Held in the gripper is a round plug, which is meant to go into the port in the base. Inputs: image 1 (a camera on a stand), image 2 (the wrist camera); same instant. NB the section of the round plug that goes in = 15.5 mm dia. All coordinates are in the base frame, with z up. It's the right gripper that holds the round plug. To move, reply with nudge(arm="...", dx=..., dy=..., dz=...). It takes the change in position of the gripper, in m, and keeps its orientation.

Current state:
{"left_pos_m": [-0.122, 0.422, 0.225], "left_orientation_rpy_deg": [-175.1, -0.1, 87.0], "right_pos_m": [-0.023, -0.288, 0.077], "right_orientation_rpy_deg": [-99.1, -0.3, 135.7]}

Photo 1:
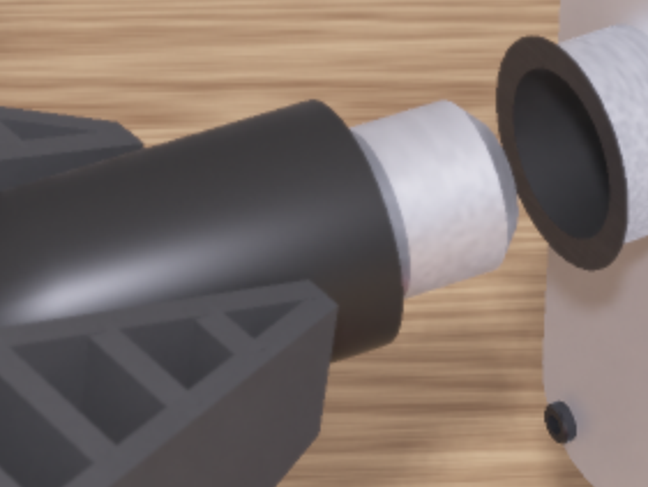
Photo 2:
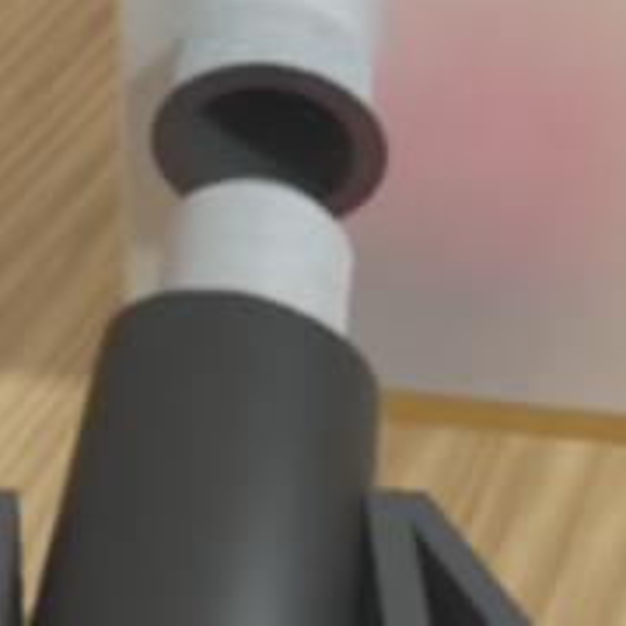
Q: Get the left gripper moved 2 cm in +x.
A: nudge(arm="left", dx=0.020, dy=0.000, dz=0.000)
